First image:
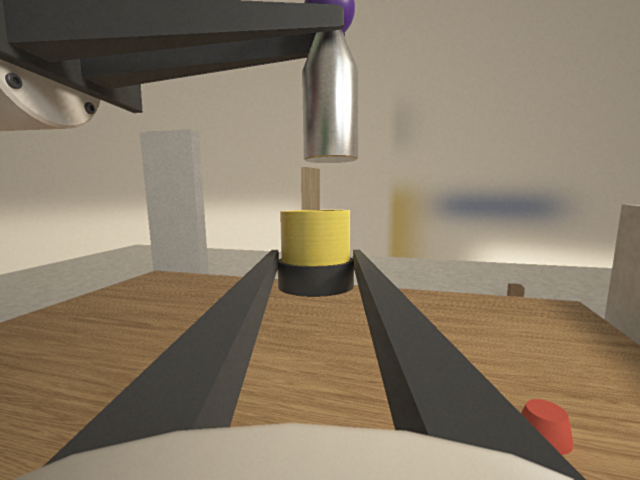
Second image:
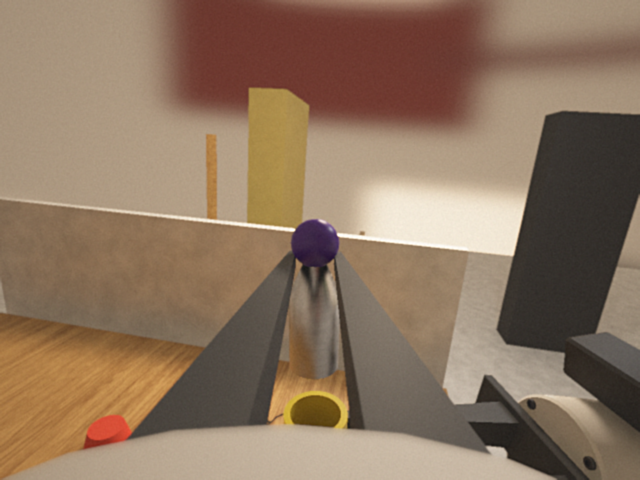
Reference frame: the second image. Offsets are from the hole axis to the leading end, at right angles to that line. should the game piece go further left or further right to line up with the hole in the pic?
further right
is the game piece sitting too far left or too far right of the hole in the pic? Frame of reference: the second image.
too far left
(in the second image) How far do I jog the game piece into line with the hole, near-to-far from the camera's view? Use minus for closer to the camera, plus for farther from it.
-6 mm
